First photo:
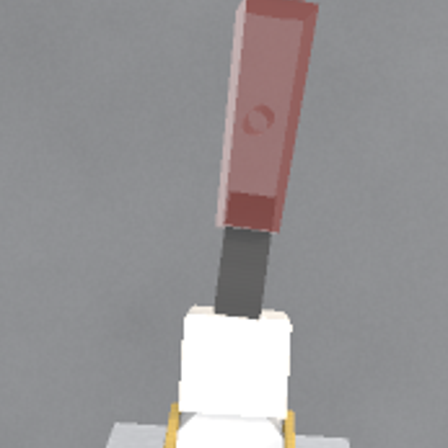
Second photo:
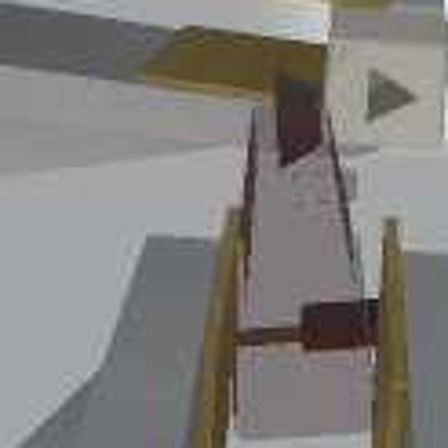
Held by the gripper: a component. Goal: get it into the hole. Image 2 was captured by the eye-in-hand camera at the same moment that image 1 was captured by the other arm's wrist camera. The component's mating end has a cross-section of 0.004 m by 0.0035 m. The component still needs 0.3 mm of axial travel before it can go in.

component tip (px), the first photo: (234, 316)
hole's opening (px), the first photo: (238, 312)
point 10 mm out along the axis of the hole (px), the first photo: (245, 202)
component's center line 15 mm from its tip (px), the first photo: (258, 142)
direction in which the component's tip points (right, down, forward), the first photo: [-0.14, 0.99, -0.10]
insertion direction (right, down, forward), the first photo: [-0.06, 1.00, -0.03]
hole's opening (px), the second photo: (385, 96)
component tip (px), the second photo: (289, 88)
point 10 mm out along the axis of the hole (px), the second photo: (386, 143)
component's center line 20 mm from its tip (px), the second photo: (295, 208)
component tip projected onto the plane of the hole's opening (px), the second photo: (290, 87)
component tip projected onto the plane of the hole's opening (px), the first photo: (234, 319)

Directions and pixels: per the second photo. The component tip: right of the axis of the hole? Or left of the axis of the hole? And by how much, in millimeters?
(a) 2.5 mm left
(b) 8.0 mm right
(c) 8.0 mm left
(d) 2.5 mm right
c

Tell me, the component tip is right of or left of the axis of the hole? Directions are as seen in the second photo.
left

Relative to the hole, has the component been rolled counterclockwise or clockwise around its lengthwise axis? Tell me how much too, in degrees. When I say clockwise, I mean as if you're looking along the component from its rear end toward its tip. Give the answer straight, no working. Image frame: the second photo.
7° counterclockwise

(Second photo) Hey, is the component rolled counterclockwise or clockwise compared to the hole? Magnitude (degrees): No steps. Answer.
7° counterclockwise

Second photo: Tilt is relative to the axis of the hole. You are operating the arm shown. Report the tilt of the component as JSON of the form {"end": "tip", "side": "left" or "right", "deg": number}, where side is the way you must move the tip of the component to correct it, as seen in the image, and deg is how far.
{"end": "tip", "side": "right", "deg": 4}

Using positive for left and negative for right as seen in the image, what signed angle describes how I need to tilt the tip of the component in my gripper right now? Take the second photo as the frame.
-4°

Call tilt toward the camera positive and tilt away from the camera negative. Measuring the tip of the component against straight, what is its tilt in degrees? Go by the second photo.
+4°

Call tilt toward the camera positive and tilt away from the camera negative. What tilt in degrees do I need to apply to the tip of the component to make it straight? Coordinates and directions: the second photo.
-4°
